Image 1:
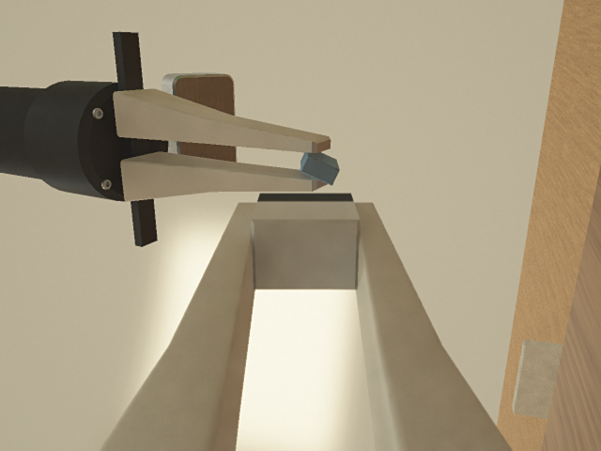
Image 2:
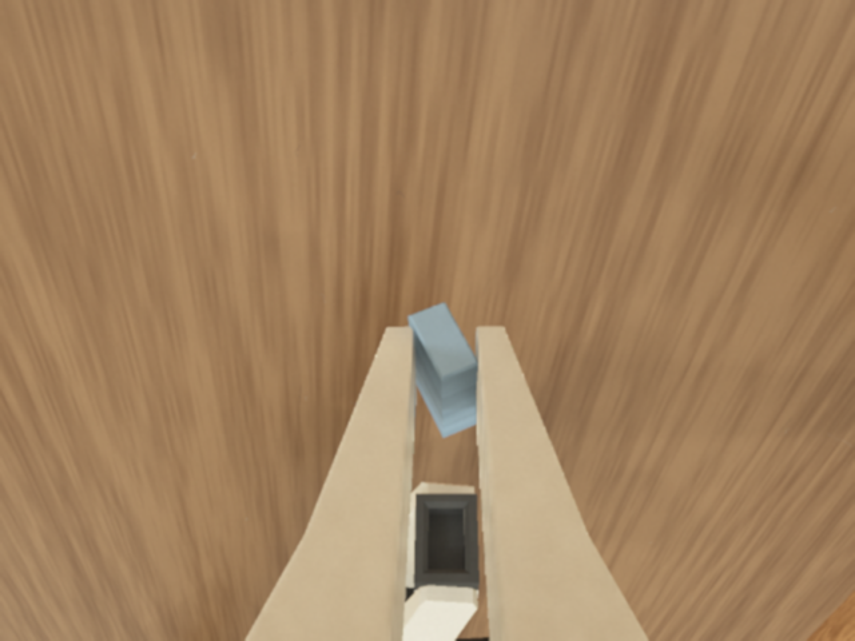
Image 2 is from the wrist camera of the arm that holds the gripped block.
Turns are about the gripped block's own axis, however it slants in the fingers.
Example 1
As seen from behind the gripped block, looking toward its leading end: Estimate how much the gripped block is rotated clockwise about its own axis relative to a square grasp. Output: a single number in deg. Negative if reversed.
-25
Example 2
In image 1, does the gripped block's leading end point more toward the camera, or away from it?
toward
